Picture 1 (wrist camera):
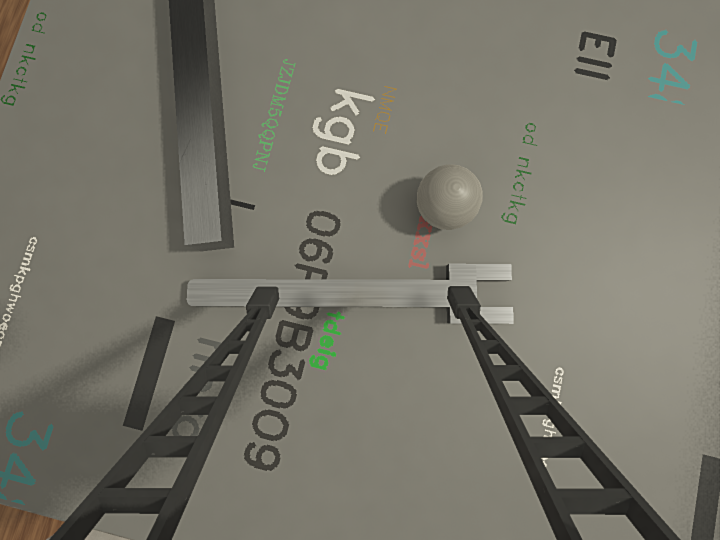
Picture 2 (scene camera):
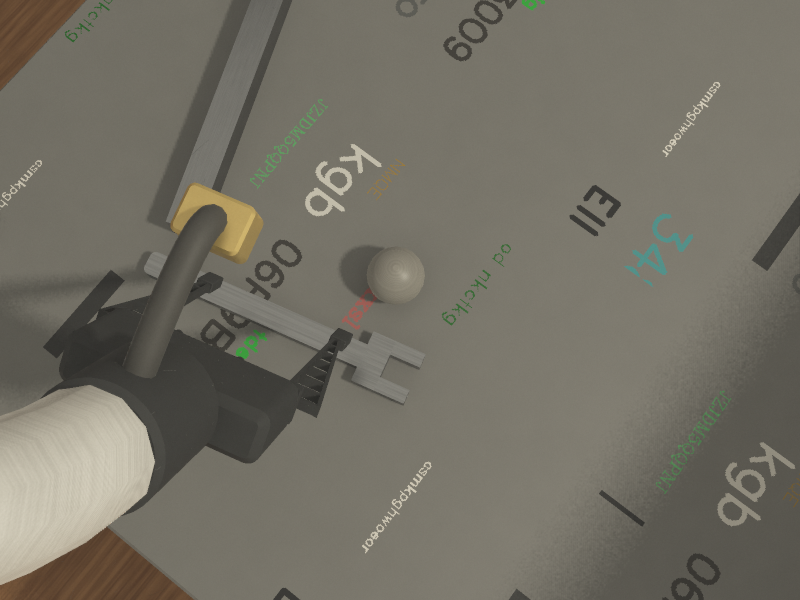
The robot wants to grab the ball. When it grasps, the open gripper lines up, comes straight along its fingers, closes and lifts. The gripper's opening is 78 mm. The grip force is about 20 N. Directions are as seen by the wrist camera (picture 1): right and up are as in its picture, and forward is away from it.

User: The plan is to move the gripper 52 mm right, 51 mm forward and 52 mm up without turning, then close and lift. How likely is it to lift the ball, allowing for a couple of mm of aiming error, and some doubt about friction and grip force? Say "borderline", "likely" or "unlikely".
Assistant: borderline
